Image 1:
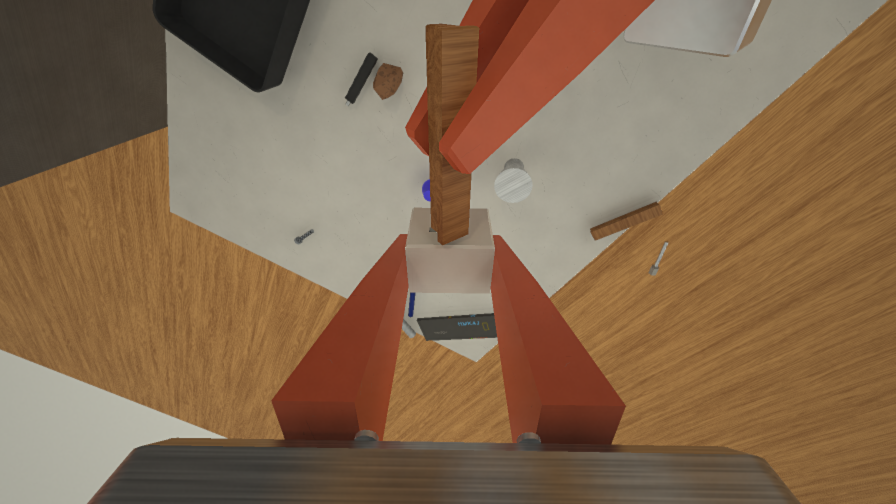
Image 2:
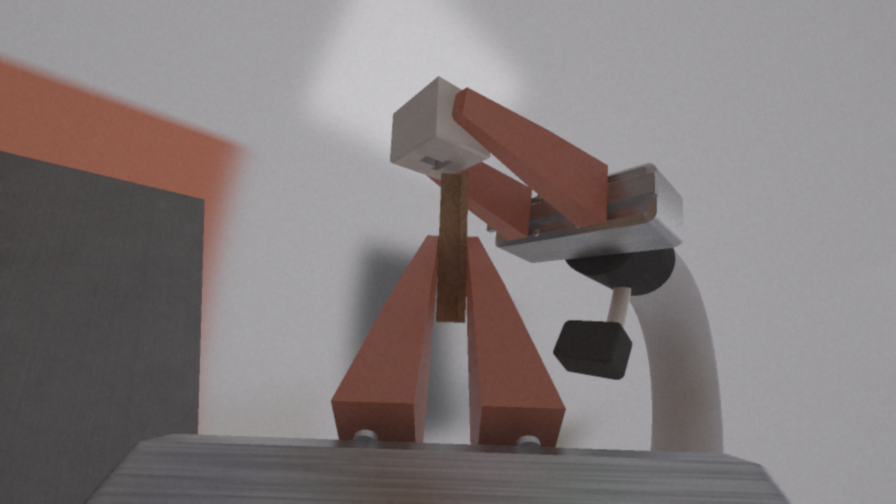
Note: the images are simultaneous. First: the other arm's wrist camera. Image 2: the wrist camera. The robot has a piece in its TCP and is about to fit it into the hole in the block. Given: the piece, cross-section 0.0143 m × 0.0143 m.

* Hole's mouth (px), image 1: (444, 223)
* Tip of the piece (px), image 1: (446, 233)
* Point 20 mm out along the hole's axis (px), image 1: (444, 187)
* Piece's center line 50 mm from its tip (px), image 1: (446, 119)
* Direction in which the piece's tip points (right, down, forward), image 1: [-0.01, 0.79, 0.61]
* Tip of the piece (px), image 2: (454, 175)
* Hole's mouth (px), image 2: (434, 162)
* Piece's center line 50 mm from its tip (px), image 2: (451, 266)
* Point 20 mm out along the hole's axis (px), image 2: (432, 198)
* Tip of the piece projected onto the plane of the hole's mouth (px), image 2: (454, 169)
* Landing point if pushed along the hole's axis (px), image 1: (446, 239)
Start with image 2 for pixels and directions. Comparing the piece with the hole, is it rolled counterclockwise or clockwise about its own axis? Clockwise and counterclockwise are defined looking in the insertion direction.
Counterclockwise
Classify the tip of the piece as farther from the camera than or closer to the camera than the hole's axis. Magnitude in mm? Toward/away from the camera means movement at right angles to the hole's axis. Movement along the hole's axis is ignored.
Farther, 7.5 mm
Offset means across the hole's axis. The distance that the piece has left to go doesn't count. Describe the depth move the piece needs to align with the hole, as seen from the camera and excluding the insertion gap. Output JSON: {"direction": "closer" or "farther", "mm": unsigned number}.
{"direction": "closer", "mm": 7.5}
